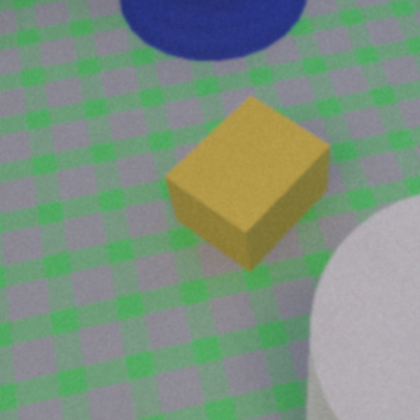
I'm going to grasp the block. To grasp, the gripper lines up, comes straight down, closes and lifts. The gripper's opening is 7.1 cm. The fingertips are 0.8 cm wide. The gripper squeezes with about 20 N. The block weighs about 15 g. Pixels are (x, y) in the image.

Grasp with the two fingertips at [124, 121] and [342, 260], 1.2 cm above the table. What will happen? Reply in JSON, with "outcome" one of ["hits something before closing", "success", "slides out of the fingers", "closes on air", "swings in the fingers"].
{"outcome": "success"}
